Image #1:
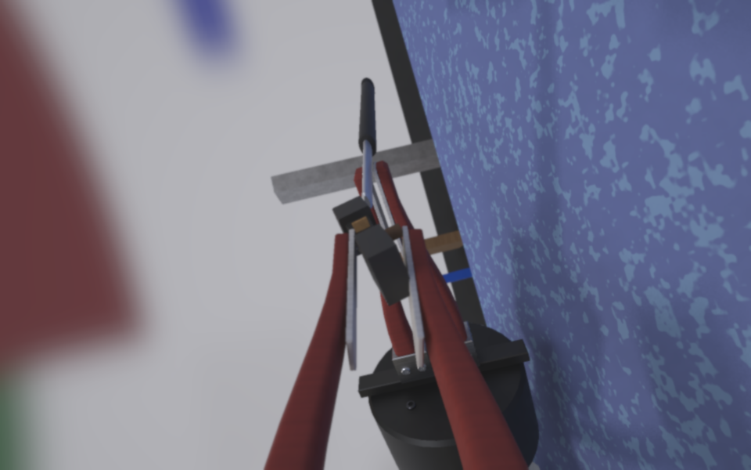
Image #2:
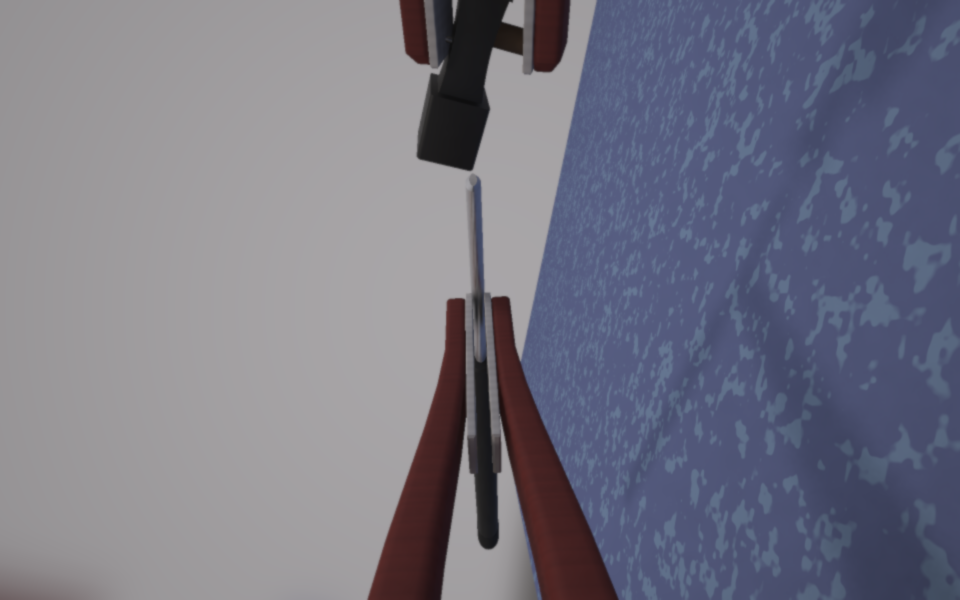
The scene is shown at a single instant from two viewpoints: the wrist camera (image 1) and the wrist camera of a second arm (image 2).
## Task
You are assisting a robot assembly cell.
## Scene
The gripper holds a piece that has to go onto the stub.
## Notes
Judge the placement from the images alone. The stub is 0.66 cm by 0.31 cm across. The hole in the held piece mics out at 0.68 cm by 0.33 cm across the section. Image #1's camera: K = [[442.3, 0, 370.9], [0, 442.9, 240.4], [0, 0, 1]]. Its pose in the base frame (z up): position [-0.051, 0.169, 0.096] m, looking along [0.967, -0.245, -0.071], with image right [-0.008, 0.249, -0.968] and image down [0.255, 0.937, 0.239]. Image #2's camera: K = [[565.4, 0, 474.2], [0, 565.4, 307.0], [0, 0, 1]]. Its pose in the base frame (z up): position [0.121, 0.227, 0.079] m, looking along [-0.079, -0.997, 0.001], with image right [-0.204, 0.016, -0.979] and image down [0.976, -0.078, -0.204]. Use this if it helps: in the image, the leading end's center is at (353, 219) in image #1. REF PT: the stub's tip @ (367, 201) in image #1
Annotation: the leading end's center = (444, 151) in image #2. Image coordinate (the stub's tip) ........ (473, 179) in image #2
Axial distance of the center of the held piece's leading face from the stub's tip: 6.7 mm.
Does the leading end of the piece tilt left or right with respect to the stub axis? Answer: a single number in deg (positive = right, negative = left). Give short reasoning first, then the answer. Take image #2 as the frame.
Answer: Leading end at (444, 151)
20 mm back along its center line: (472, 36)
If it were straight, that would be at (434, 34)
The difference has a component of 37.7 px right
At about 6.22 px/mm, that's 37.7 / 6.22 = 6.1 mm
Its back end leans asin(6.1 / 20) = 18° that way, so its leading end points left
Answer: -18
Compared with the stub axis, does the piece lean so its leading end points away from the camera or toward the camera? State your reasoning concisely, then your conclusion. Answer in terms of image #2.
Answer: If it were straight, the piece would be seen about 64° from end-on
It's seen about 70° from end-on
Its back end leans 70 - 64 = 6° away from the camera, so its leading end points toward the camera
Answer: toward
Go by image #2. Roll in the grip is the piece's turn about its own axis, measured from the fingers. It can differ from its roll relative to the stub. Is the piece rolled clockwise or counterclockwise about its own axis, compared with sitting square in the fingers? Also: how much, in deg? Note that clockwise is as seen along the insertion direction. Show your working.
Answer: Across its leading end, its midline runs from (416, 145) to (470, 157)
Square in the fingers, that would run from (418, 142) to (469, 160)
So it's rolled about 18° counterclockwise
Answer: counterclockwise, 18 degrees
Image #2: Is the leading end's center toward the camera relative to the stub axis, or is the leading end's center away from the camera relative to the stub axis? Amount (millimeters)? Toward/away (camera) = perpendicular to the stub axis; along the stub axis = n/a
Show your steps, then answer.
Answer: Image #2: leading end at (444, 151), stub at (473, 179)
Image #1: leading end at (353, 219), stub at (367, 201)
Let g be the gap along the axis, d the offset away from image #2's camera, and s the offset to the right in image #2
s ≈ -5.1 mm
In image #2 it looks 5.2 mm out along the axis: 0.87 g + 0.49 d + 0.01 s = 5.2
In image #1 it looks 5.8 mm out along the axis: 0.48 g - 0.82 d - 0.31 s = 5.8
Solving: g = 6.7 mm, d = -1.2 mm
Answer: toward, 1.2 mm
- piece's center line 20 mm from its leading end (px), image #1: (369, 242)
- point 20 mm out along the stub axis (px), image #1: (367, 234)
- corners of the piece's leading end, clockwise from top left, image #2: (417, 131), (468, 144), (472, 172), (416, 159)
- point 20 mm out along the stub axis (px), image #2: (468, 73)
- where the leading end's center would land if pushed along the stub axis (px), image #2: (446, 184)
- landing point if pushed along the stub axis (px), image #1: (354, 209)
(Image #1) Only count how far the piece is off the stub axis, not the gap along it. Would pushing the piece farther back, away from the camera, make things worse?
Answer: Yes
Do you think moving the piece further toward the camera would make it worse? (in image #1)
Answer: No
